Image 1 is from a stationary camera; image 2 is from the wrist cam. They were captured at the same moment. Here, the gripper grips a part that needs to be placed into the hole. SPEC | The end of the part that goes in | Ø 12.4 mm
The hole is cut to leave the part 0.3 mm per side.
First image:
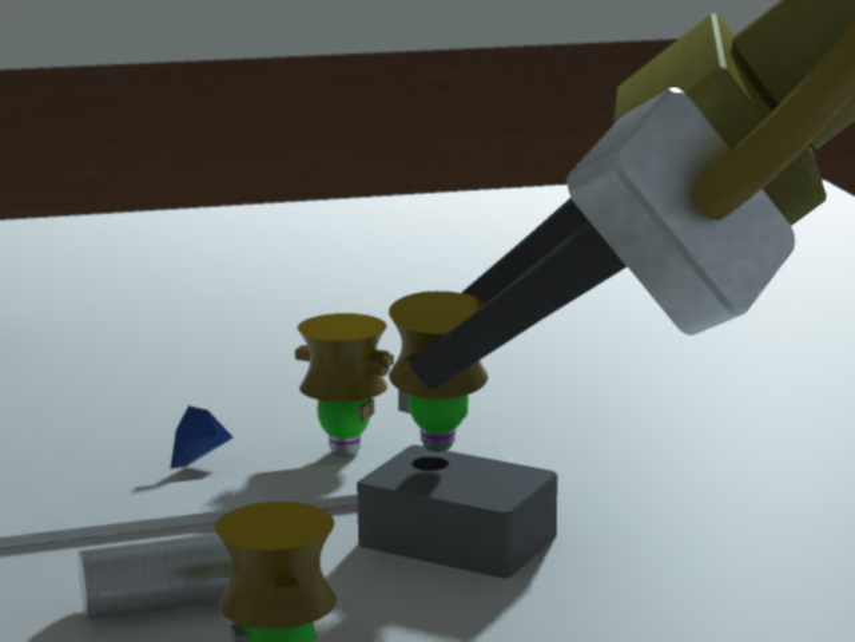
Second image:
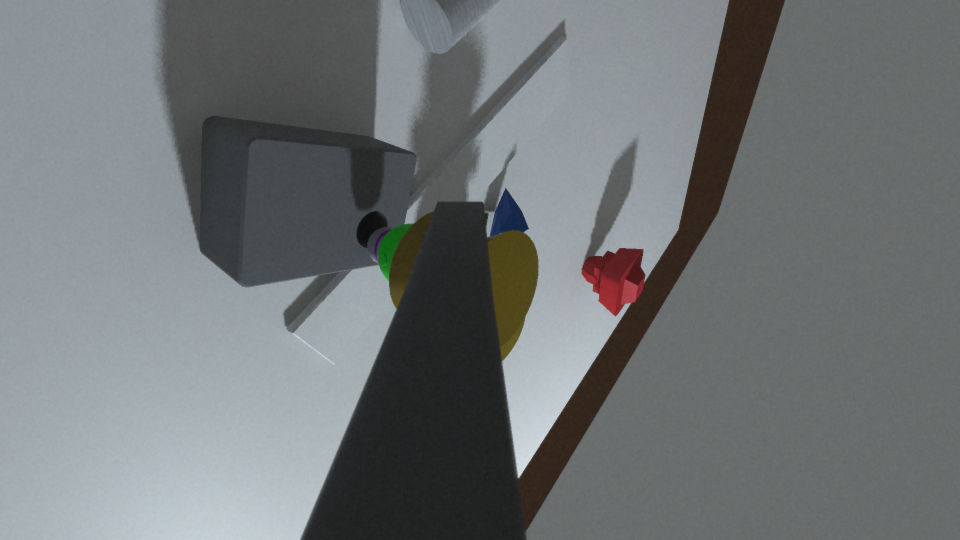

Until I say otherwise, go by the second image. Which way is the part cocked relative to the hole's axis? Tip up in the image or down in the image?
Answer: down

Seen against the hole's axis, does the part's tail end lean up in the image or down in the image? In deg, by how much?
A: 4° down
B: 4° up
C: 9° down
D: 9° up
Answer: B

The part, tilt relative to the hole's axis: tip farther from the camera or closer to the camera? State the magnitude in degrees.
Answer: 7° farther

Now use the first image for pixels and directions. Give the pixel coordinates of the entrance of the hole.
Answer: (430, 463)

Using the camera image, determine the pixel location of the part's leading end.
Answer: (437, 445)

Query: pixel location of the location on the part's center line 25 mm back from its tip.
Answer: (438, 381)

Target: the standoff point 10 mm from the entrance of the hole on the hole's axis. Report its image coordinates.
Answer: (429, 436)

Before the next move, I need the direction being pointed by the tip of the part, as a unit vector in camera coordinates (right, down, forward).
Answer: [-0.01, 0.90, 0.43]

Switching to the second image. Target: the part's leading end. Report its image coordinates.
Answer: (379, 243)

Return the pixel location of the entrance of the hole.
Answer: (372, 229)

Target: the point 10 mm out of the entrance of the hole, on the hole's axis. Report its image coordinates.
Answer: (392, 240)

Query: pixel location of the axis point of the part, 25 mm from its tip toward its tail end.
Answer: (431, 265)

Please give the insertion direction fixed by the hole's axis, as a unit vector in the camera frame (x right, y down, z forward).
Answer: [-0.77, -0.39, 0.50]

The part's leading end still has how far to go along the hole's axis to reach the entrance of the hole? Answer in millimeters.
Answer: 6.4 mm

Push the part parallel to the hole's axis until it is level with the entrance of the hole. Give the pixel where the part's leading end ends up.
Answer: (367, 236)

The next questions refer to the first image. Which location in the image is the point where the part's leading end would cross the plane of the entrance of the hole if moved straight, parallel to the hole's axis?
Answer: (438, 462)
